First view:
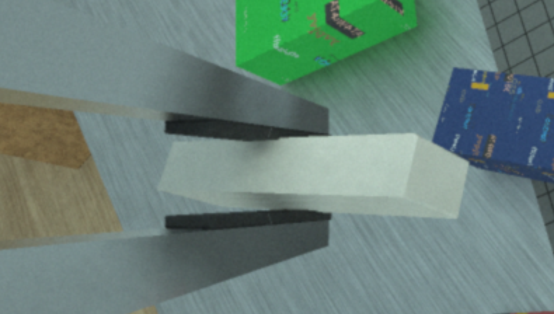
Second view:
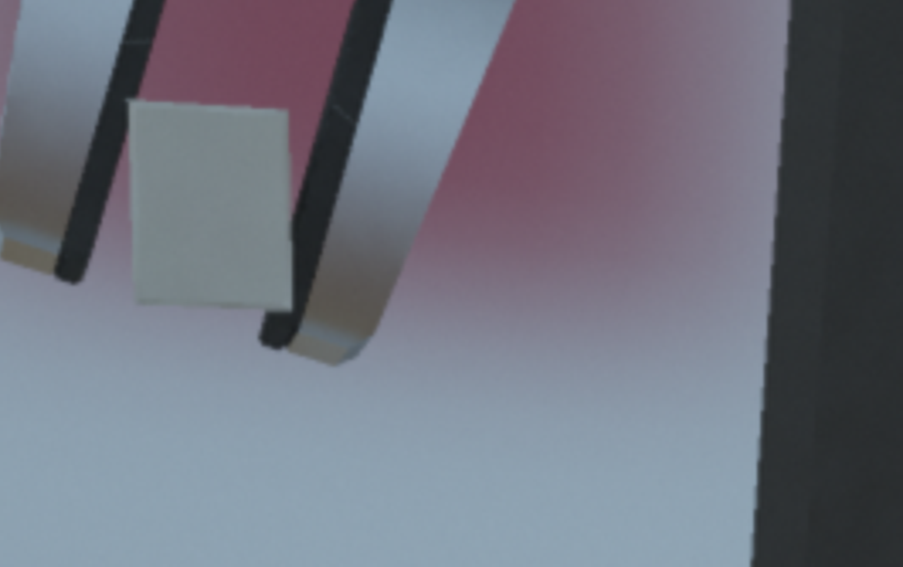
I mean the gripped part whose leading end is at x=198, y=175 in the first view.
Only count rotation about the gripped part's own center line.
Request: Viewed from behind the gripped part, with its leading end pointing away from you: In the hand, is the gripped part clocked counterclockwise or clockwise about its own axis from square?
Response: clockwise
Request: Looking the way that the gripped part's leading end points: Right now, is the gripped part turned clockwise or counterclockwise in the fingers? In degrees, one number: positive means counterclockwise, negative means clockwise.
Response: -17
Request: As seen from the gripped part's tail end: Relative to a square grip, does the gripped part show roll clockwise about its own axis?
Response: yes
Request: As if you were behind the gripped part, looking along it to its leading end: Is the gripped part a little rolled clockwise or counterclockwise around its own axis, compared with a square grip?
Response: clockwise
